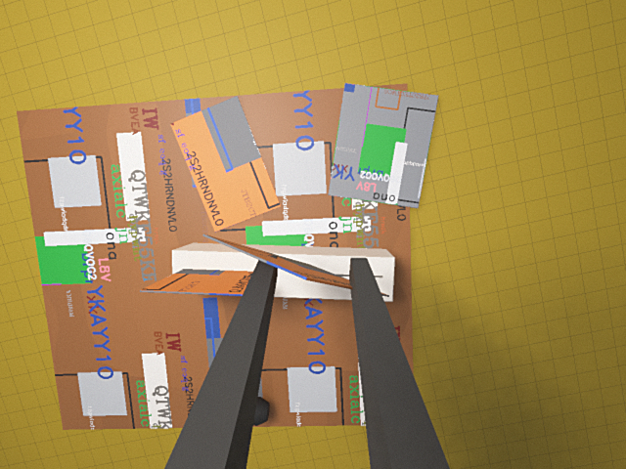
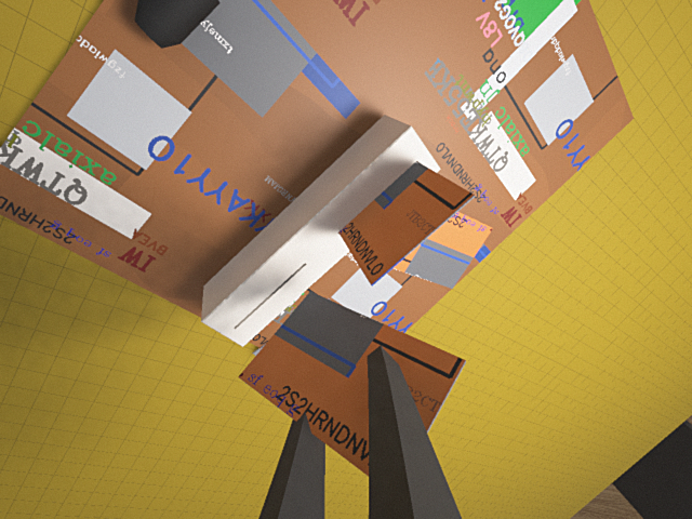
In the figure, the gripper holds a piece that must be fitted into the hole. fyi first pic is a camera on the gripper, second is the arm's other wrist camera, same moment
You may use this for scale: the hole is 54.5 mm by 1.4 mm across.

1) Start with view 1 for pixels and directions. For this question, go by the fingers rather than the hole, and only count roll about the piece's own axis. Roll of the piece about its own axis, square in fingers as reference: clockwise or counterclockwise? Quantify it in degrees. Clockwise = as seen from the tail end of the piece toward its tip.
Clockwise, 21°
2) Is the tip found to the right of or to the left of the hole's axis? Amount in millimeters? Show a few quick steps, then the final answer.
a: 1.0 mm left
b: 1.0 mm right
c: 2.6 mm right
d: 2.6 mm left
Tip at x=346, y=279, hole at x=340, y=275
Gap along the axis ≈ 24.8 mm
Pushed straight in, it lands at x=344, y=270
Its miss has a component of 4.0 px right
Scale that way ≈ 1.54 px/mm
Offset = 4.0 / 1.54 = 2.6 mm
So: c
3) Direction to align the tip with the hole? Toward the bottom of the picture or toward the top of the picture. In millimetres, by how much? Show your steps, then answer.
Tip at x=346, y=279, hole at x=340, y=275
Gap along the axis ≈ 24.8 mm
Pushed straight in, it lands at x=344, y=270
Its miss has a component of 5.3 px toward the top of the picture
Scale that way ≈ 1.5 px/mm
Offset = 5.3 / 1.5 = 3.5 mm
So: Down, 3.5 mm
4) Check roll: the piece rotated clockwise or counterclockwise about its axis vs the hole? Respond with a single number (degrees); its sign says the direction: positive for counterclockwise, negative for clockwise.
-15
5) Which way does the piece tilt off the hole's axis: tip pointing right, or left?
Right
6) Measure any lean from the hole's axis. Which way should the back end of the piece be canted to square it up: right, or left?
It should be canted right.
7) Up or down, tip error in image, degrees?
Down 18°
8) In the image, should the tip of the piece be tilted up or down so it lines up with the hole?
up
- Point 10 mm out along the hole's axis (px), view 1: x=341, y=279
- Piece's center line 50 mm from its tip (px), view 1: x=300, y=267
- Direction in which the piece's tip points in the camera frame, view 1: [0.50, 0.22, 0.84]
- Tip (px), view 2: x=276, y=331
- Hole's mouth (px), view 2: x=269, y=296
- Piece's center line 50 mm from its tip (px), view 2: x=354, y=377
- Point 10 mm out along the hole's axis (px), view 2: x=271, y=307
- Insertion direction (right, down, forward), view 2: [-0.27, -0.48, 0.84]
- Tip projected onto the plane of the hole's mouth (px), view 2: x=271, y=303
